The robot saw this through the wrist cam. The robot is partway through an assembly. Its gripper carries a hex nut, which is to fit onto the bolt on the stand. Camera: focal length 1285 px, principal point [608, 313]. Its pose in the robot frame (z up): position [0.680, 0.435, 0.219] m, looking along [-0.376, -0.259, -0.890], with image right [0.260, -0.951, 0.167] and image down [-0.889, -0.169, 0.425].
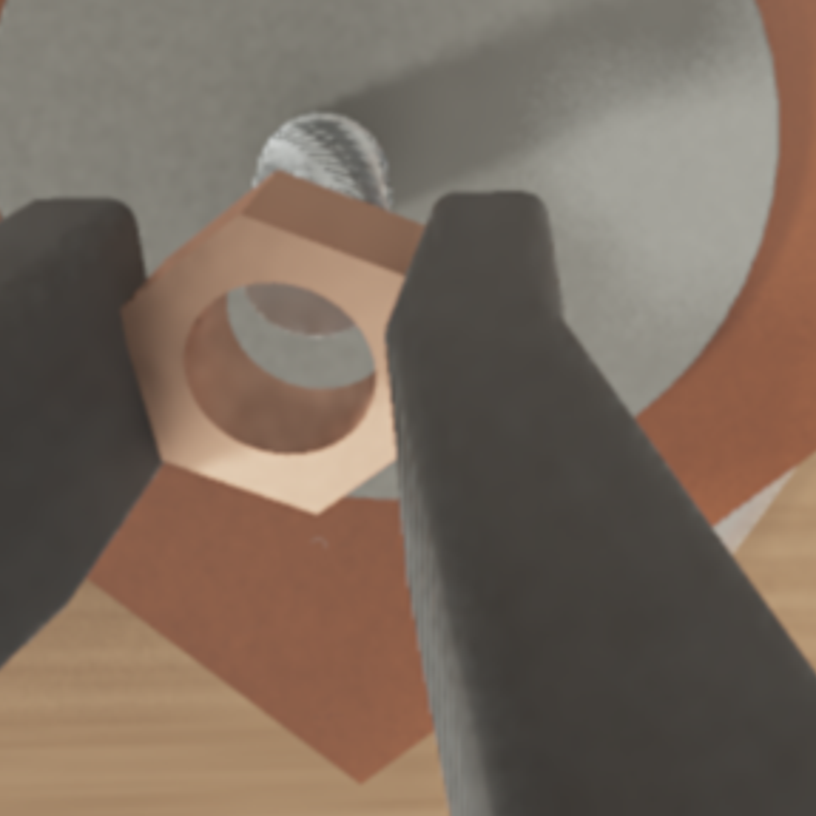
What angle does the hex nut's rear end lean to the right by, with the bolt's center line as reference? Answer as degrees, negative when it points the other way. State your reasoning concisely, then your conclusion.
Leading end at [314, 311]
10 mm back along its center line: [281, 370]
If it were straight, that would be at [308, 374]
The difference has a component of 27.8 px to the left
At about 15.41 px/mm, that's 27.8 / 15.41 = 1.8 mm
Its rear end leans asin(1.8 / 10) = 10° that way, so its leading end points to the right
Answer: -10
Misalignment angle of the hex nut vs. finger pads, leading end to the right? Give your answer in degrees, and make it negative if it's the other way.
0
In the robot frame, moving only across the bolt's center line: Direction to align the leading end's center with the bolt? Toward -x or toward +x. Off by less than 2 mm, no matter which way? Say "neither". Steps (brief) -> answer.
Move to the right ≈ -0.2 mm, along [0.09, -1.00, 0.00]
Move away from the viewer ≈ -1.0 mm, along [-1.00, -0.09, 0.00]
x: -0.2 × 0.09 + -1.0 × -1.0 = 1.0 mm
Answer: neither
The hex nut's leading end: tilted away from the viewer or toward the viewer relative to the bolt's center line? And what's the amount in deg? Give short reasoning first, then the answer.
Leading end at [314, 311]
10 mm back along its center line: [281, 370]
If it were straight, that would be at [308, 374]
The difference has a component of 1.2 px toward the viewer
At about 13.28 px/mm, that's 1.2 / 13.28 = 0.1 mm
Its rear end leans asin(0.1 / 10) = 1° that way, so its leading end points away from the viewer
Answer: Away, 1°
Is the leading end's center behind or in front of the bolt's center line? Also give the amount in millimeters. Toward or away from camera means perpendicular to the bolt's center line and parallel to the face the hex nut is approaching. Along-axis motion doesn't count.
Behind, 1.0 mm
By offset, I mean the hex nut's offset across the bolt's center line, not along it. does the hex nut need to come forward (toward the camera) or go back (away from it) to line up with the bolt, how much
forward, 1.0 mm
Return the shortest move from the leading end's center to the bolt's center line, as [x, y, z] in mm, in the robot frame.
[1.0, 0.2, 0.0]
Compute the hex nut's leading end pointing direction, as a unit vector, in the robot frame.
[0.01, -0.18, -0.98]
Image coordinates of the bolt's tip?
[315, 272]
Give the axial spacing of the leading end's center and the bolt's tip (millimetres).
4.9 mm
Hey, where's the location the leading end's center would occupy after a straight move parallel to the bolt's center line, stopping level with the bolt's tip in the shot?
[316, 284]
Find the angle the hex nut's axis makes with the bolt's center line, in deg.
10°
